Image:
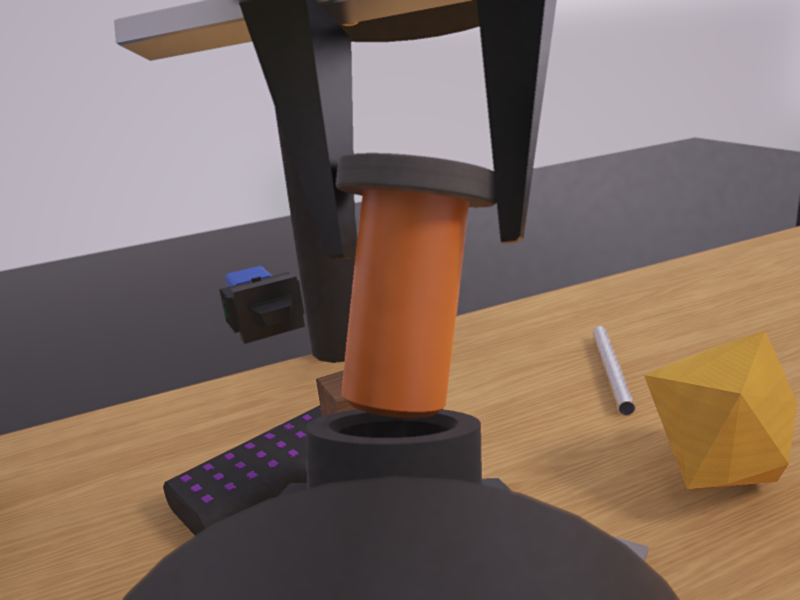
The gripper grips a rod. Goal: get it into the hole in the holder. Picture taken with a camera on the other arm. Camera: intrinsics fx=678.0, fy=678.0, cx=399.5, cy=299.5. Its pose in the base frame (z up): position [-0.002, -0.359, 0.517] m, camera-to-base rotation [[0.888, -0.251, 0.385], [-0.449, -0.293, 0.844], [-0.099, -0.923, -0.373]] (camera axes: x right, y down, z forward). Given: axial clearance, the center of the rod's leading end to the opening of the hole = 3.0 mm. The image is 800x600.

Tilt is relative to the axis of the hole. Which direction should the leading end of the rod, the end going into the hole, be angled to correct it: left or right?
right
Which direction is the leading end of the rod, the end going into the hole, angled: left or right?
left
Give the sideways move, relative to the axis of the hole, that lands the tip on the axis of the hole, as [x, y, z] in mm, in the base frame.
[-0.8, -2.0, 0.8]
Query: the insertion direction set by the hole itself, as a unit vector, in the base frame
[-0.22, -0.28, -0.93]
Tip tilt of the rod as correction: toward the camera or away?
As correction, the tip should be tilted 2° toward the camera.
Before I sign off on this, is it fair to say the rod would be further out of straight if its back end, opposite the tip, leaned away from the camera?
No
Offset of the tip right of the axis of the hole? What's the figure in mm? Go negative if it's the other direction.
-0.1
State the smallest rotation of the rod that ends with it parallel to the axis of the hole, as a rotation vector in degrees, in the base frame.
[-5, -5, 3]
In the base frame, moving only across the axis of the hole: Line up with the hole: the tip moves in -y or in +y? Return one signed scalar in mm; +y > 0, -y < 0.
-2.0
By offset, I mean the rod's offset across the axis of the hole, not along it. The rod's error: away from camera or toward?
Away from the camera.
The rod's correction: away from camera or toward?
Toward the camera.
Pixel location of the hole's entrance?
(393, 423)
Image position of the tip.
(392, 406)
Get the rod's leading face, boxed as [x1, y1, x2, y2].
[348, 396, 436, 417]
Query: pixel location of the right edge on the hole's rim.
(449, 421)
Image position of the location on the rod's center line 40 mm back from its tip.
(413, 215)
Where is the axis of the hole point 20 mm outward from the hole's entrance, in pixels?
(391, 326)
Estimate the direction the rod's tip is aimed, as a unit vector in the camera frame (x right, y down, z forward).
[-0.11, 0.99, 0.06]
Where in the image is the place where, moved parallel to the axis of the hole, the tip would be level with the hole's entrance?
(393, 420)
